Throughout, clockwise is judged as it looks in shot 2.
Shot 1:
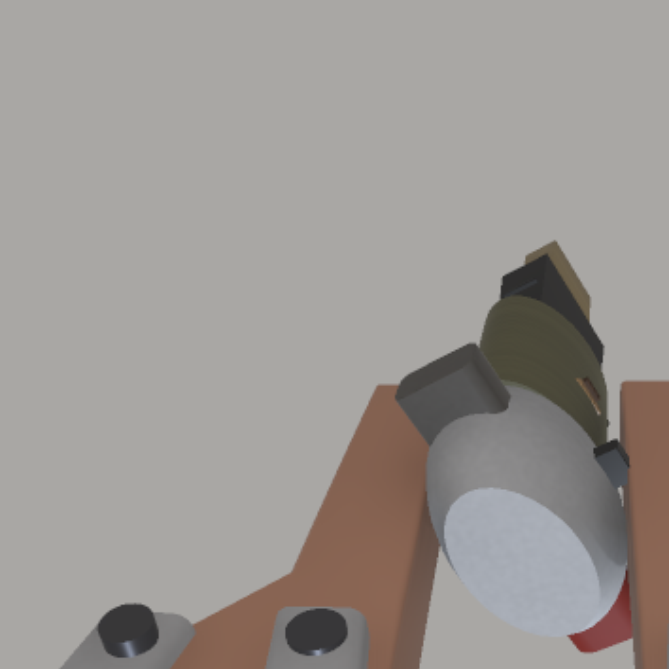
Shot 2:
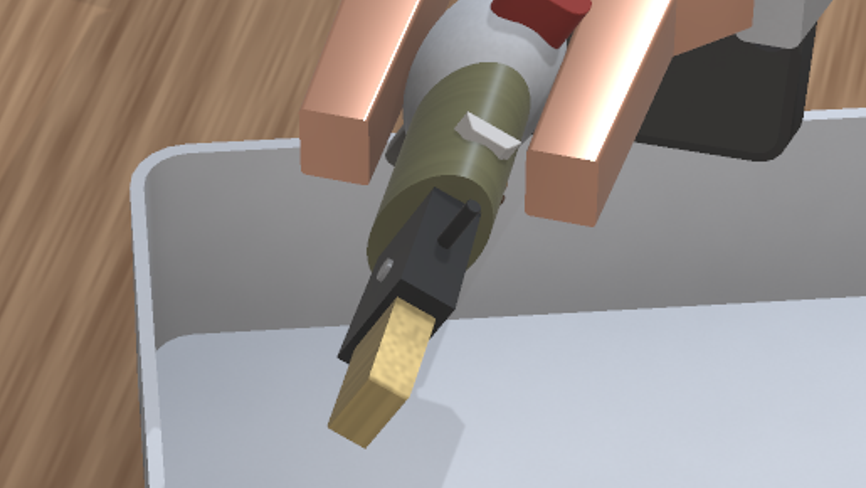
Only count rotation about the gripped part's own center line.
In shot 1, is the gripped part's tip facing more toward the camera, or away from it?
away
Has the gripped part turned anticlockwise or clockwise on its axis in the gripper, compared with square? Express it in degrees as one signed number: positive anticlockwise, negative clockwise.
-28.5
